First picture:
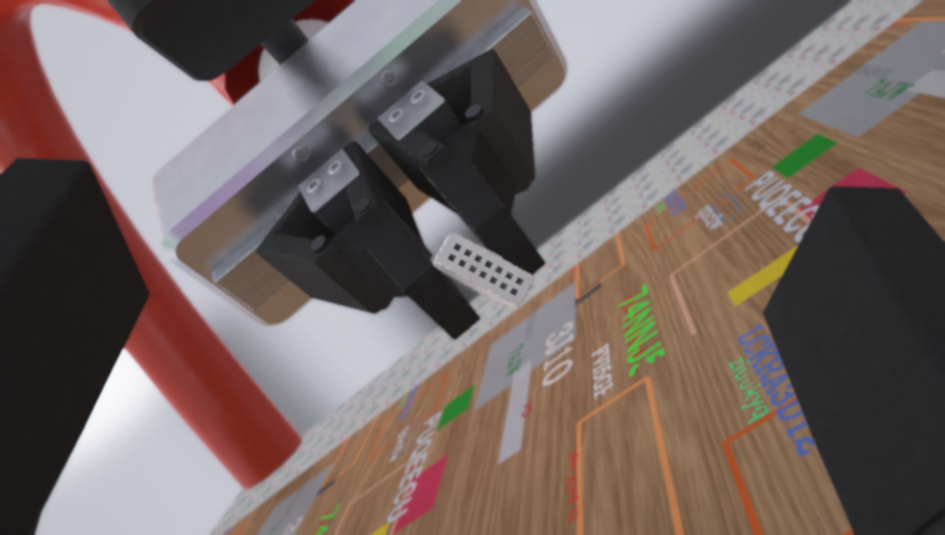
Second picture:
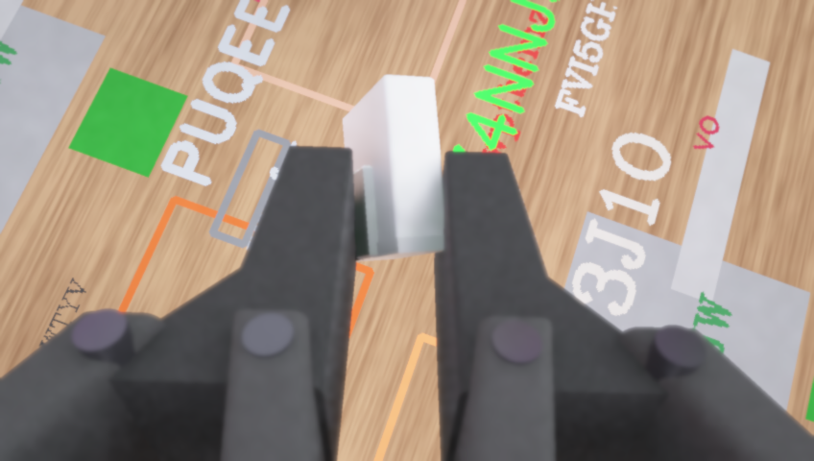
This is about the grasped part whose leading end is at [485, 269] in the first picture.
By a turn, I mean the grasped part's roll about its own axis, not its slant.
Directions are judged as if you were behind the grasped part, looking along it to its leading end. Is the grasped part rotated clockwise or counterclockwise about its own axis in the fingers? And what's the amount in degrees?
clockwise, 21.1 degrees
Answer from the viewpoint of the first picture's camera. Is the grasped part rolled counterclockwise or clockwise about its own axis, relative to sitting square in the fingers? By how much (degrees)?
counterclockwise, 21.1 degrees
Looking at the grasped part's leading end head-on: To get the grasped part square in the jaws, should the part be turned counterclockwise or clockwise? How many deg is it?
clockwise, 21.1 degrees
